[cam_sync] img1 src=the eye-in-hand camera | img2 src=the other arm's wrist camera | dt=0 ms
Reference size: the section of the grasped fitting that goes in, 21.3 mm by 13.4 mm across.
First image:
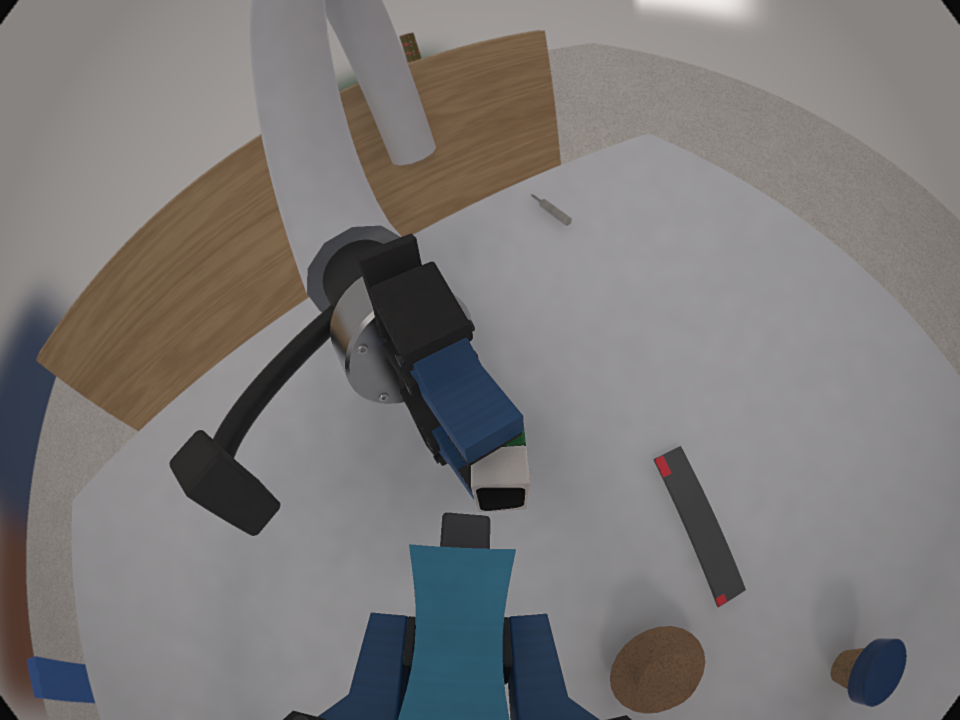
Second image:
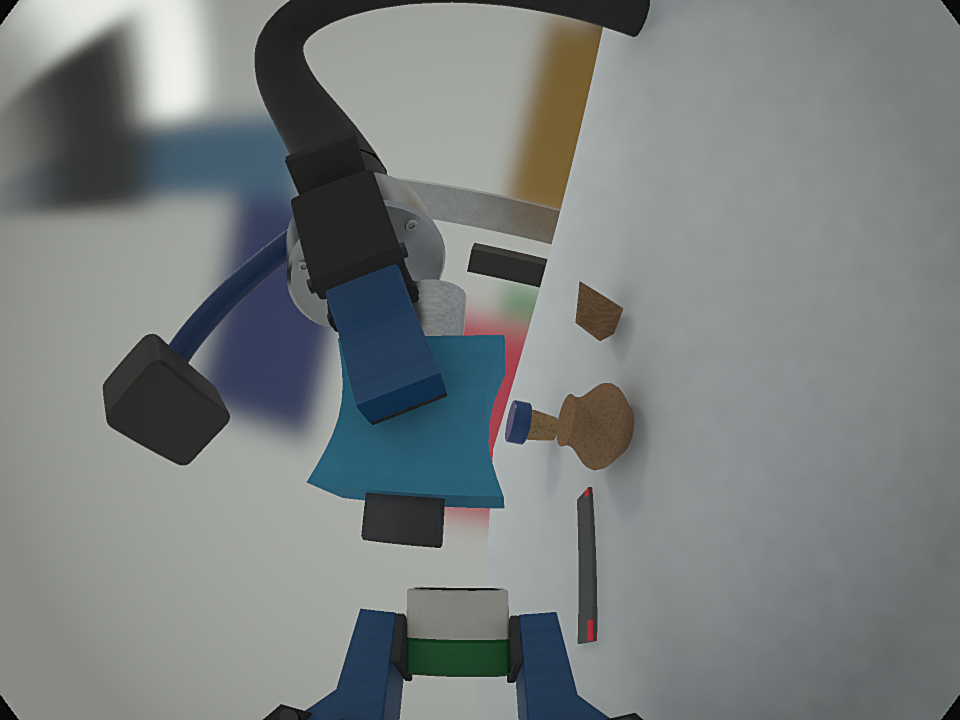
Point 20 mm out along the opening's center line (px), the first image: [504, 555]
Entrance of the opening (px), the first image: [501, 499]
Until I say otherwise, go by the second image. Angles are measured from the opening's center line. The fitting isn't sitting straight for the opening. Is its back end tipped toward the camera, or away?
Toward
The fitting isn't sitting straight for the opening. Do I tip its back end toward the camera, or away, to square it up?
Away
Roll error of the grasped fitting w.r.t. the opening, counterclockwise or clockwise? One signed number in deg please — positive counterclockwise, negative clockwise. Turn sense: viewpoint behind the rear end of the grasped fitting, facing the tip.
-5
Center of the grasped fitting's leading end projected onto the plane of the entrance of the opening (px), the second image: [404, 588]
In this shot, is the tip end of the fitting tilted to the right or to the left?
It's tilted to the left.
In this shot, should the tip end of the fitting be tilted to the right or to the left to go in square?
It should be tilted to the right.
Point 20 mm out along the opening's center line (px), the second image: [459, 522]
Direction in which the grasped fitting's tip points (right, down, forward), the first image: [0.03, -0.77, 0.64]
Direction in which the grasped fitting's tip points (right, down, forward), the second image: [-0.03, 0.86, -0.50]
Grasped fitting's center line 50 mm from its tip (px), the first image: [459, 686]
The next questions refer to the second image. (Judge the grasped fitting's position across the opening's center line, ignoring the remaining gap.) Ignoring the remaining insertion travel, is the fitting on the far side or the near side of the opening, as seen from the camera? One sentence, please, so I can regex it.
It is on the near side.
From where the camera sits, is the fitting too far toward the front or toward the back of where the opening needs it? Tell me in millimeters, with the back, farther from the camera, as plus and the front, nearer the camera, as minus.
-9 mm
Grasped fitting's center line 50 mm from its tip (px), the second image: [421, 377]
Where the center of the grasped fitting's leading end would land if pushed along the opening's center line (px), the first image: [467, 486]
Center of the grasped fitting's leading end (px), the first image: [467, 522]
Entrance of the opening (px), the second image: [458, 589]
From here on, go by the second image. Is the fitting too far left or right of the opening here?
left
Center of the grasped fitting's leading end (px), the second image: [405, 545]
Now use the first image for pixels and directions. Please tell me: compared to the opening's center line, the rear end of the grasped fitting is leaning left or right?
Left
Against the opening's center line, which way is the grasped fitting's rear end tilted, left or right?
Left
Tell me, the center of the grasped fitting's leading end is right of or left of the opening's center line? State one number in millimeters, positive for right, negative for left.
-11
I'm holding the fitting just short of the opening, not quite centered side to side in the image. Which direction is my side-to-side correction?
Rightward.
